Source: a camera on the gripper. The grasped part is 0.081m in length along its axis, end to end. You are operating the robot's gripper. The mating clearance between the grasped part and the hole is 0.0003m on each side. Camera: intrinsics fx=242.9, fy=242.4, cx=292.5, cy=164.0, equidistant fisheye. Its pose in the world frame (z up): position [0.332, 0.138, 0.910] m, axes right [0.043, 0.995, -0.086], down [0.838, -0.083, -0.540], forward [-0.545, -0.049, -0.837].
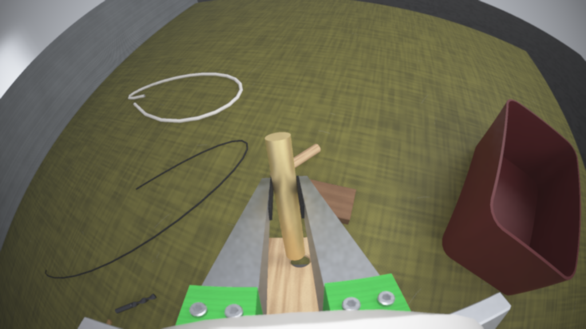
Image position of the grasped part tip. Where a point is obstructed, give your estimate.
(295,253)
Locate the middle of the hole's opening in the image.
(300,259)
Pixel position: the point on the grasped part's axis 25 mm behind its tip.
(291,225)
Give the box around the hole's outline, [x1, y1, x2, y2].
[290, 252, 309, 266]
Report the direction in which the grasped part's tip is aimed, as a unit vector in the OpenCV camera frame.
[0.11, 0.90, 0.43]
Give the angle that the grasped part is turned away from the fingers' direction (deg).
84
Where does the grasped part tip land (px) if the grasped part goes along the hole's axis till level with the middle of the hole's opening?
(296,259)
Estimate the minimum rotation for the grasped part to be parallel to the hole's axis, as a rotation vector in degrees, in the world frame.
[-2, -4, -1]
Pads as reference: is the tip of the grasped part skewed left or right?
Right
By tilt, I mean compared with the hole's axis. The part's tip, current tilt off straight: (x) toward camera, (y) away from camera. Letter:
y
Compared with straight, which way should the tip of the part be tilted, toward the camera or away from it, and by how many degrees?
Toward the camera, 3°
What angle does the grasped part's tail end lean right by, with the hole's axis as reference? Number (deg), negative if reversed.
-3
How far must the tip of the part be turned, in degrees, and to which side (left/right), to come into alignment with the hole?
3 degrees, left
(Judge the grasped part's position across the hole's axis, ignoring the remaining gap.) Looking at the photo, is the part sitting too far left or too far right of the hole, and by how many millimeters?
Too far left, 2.8 mm
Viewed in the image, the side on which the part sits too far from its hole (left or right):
Left
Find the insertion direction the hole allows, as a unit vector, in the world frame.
[0.58, -0.03, -0.82]
